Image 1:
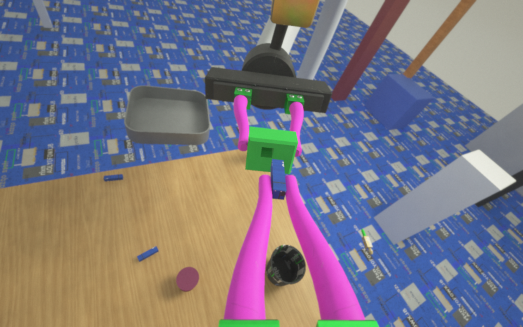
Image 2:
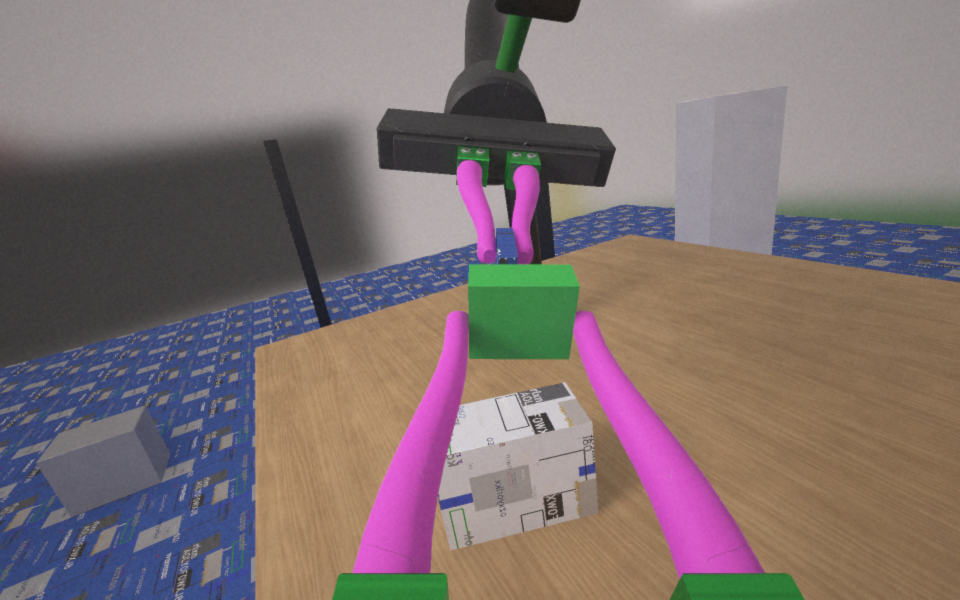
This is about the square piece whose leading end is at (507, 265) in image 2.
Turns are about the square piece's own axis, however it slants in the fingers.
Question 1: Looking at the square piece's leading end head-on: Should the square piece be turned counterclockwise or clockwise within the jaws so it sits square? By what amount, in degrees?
Clockwise, 6°

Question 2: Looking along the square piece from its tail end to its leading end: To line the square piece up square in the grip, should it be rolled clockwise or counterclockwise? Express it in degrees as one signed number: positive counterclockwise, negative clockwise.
6

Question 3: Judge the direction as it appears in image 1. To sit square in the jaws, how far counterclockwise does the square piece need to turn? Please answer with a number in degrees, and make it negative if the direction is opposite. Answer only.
6
